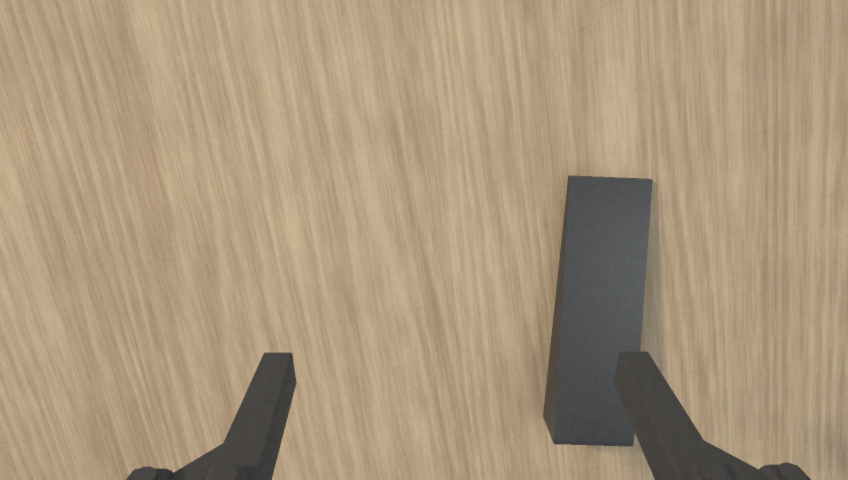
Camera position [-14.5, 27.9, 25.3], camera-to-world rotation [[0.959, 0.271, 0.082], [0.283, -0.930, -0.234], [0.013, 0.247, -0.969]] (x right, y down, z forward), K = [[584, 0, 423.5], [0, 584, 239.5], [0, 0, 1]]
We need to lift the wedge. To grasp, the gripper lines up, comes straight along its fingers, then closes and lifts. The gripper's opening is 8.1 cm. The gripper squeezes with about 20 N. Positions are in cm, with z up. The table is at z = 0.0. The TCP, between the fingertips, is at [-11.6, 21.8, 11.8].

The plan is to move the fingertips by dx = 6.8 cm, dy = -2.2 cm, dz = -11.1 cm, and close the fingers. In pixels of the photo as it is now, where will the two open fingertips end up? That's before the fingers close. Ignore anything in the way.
[478, 336] and [656, 335]

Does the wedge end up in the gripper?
Yes

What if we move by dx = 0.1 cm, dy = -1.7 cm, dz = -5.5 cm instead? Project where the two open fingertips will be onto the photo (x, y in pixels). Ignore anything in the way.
[319, 340] and [550, 339]
